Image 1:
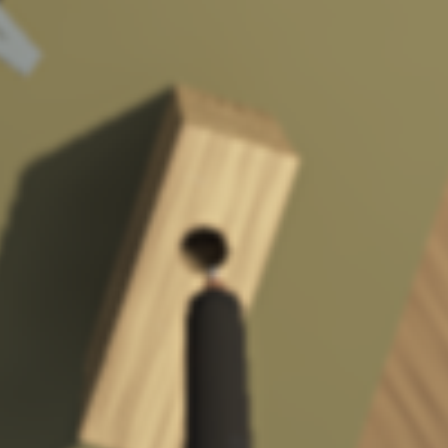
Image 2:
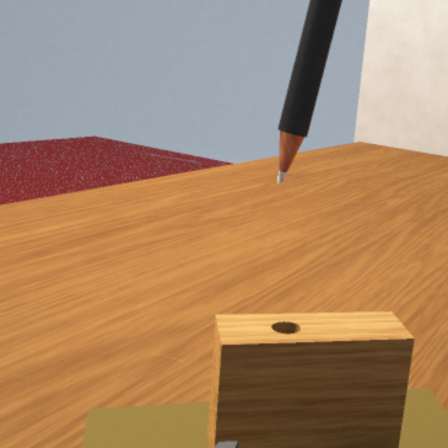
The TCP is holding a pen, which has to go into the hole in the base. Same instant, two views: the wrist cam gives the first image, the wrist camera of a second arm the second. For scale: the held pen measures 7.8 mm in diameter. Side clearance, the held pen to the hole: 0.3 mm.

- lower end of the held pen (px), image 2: [279, 183]
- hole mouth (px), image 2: [286, 327]

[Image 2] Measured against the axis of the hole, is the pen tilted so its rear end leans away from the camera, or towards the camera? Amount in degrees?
away, 3 deg

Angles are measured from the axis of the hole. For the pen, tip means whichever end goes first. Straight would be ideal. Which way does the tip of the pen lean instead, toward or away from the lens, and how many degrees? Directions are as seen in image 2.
Toward the lens, 3°

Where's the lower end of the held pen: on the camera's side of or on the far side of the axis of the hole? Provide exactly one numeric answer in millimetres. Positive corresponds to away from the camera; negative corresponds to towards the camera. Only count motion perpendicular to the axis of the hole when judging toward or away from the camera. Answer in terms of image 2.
-3.7

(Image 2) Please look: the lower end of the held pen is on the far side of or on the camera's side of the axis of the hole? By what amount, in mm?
camera's side, 3.7 mm
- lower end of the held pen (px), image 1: [213, 272]
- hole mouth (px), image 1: [204, 250]
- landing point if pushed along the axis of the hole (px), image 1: [200, 211]

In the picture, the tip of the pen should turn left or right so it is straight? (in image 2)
right

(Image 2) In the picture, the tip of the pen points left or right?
left
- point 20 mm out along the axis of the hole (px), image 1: [210, 280]
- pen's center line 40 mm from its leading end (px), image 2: [318, 32]
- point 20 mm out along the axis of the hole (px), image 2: [292, 261]

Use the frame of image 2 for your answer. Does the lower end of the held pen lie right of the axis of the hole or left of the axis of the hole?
left

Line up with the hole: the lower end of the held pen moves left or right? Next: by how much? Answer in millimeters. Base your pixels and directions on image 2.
right, 5.3 mm
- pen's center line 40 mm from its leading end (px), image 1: [216, 406]
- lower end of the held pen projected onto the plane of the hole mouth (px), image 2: [266, 332]

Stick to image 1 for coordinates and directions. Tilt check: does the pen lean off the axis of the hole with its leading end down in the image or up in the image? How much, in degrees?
up, 9 deg

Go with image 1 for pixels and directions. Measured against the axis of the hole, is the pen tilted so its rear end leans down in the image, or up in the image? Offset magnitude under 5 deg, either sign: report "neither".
down
